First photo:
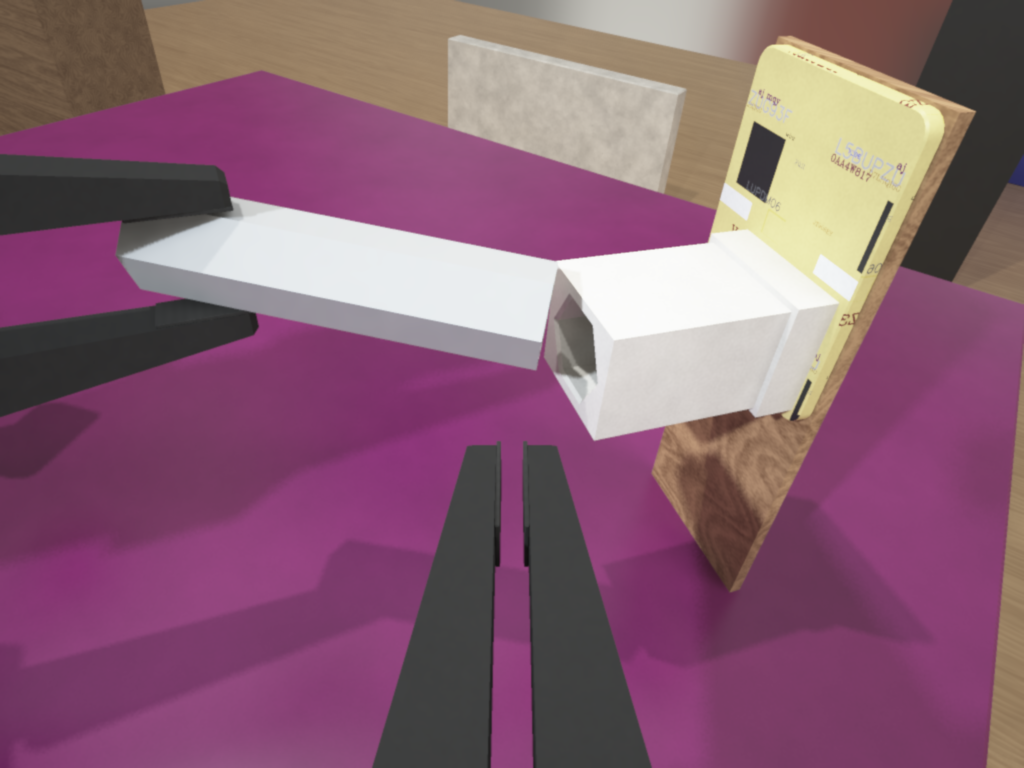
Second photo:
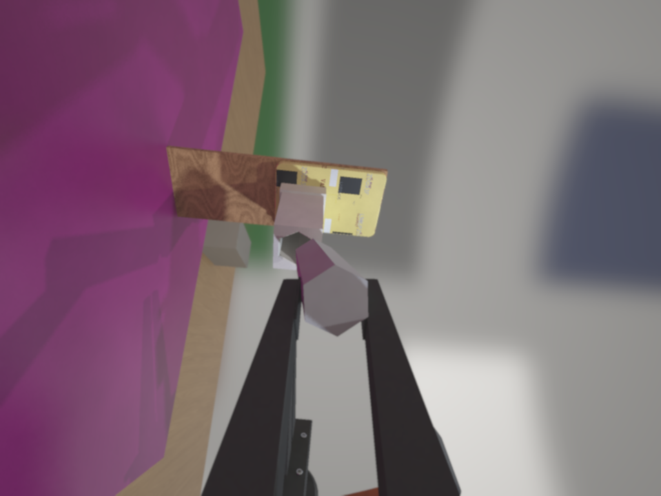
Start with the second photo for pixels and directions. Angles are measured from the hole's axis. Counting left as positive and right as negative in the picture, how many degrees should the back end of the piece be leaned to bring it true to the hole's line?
4°
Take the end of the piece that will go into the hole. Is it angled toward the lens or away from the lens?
Away from the lens
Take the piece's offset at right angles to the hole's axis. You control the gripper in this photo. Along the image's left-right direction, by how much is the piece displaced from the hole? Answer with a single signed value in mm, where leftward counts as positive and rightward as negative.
-12.5 mm
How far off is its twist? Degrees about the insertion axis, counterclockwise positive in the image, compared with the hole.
+7
